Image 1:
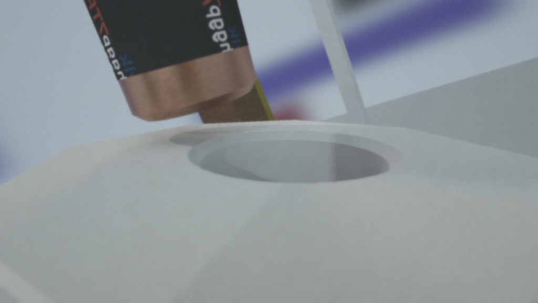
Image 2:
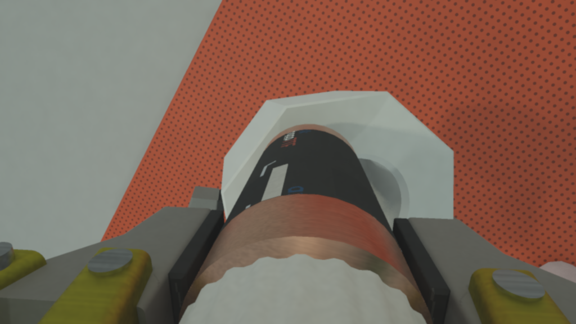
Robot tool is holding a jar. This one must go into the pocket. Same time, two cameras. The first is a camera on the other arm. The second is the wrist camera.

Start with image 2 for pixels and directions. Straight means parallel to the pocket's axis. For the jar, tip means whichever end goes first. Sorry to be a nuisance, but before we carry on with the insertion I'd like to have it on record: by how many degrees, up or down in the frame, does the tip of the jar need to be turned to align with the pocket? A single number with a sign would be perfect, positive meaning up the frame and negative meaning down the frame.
-5°

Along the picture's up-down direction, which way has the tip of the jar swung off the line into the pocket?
Upward

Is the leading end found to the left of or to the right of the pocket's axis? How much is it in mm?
Left, 19.1 mm

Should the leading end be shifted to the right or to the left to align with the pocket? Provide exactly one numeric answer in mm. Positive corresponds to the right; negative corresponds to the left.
19.1

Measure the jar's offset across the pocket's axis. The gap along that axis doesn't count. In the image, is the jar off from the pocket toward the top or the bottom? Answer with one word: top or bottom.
top

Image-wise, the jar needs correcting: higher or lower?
Lower

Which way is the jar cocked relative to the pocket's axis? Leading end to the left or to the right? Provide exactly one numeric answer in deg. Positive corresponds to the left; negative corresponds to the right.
-14

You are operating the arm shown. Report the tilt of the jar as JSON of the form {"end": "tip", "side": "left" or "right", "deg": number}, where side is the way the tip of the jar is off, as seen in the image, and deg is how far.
{"end": "tip", "side": "right", "deg": 14}

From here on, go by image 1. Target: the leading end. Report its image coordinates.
(199, 102)

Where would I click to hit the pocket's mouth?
(292, 148)

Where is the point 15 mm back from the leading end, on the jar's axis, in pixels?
(176, 36)

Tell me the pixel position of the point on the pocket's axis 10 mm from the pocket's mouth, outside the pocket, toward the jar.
(293, 95)

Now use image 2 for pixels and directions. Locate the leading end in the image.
(308, 171)

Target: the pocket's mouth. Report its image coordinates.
(356, 209)

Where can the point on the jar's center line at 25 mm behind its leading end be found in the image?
(307, 208)

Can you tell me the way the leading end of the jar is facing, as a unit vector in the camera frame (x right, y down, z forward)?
[0.07, -0.31, 0.95]

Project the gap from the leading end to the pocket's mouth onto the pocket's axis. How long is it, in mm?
7.7 mm

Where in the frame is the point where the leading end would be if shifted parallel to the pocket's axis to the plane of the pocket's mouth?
(303, 165)

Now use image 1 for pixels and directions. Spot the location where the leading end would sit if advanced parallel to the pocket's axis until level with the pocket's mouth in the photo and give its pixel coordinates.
(201, 135)

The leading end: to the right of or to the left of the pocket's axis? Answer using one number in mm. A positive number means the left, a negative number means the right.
19.5

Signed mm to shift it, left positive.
-19.5 mm
